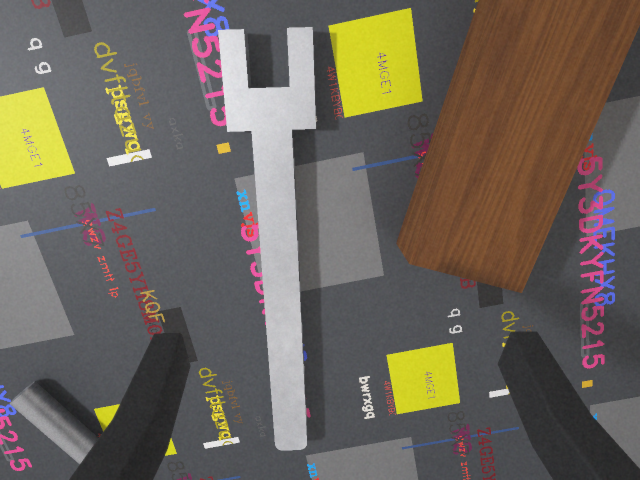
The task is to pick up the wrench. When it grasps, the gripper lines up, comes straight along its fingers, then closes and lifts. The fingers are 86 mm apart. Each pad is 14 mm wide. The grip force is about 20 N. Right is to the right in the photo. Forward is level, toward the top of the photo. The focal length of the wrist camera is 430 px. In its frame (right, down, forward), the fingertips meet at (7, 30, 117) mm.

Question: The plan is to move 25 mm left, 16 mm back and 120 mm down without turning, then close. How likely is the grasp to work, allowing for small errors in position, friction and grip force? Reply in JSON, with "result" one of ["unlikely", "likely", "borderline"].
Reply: {"result": "likely"}
